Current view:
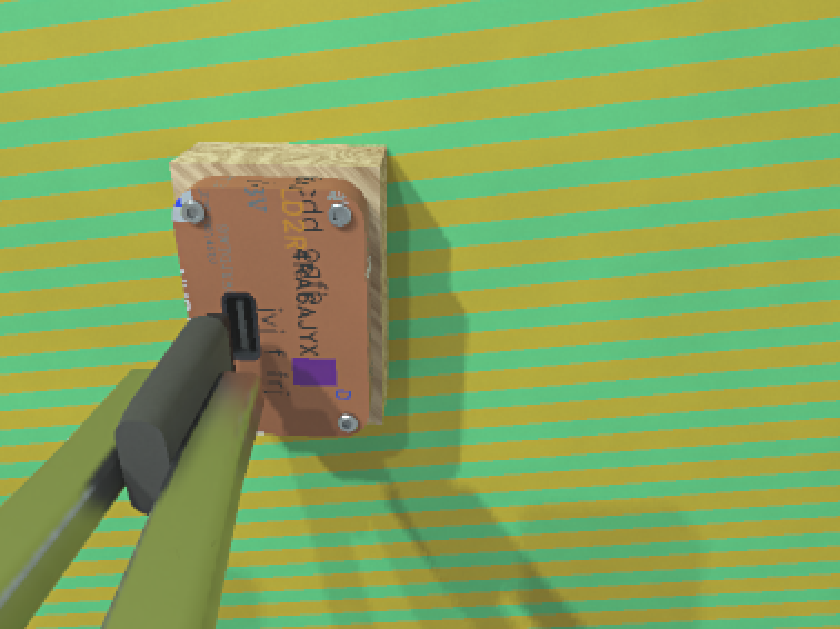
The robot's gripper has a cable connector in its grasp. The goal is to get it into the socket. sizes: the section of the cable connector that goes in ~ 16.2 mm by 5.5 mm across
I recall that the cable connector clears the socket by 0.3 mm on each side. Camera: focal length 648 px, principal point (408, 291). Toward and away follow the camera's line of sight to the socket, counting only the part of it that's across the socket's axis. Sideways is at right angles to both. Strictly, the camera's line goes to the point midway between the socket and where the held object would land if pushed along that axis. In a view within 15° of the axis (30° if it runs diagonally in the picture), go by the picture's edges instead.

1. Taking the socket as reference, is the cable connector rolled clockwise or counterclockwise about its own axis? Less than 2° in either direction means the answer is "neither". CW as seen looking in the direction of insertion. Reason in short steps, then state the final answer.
Across its leading end, its midline runs from (209, 343) to (232, 344)
Matched to the socket, that would run from (209, 343) to (232, 344)
So it's rolled about 0°
Answer: neither
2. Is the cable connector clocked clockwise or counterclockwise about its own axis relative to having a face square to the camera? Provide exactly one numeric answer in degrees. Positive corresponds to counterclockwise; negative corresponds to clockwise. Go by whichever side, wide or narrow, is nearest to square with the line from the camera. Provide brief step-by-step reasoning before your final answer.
Across its leading end, its midline runs from (209, 343) to (232, 344)
Square to the camera, that would run from (210, 338) to (231, 349)
So it's rolled about 32° counterclockwise
Answer: 32
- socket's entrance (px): (241, 327)
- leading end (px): (221, 343)
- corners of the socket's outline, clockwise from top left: (225, 296), (250, 296), (257, 357), (232, 356)
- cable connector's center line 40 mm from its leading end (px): (152, 460)
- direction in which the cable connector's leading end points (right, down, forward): [0.04, -0.44, 0.90]
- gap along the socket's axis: 9.7 mm
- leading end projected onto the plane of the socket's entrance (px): (233, 323)
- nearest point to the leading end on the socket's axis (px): (230, 347)
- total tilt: 0°
